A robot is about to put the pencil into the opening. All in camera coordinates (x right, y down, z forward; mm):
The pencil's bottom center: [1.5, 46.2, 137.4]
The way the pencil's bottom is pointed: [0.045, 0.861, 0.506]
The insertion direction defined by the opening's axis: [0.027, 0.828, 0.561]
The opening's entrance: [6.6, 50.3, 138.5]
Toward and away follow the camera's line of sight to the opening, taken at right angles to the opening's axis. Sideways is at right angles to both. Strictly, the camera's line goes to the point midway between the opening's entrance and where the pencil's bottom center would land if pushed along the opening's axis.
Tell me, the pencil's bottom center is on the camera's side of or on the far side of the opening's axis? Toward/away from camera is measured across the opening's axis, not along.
Far side
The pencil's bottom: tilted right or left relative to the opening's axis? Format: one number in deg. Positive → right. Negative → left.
1
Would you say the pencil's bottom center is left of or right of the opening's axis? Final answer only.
Left
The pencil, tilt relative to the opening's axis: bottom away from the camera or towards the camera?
Towards
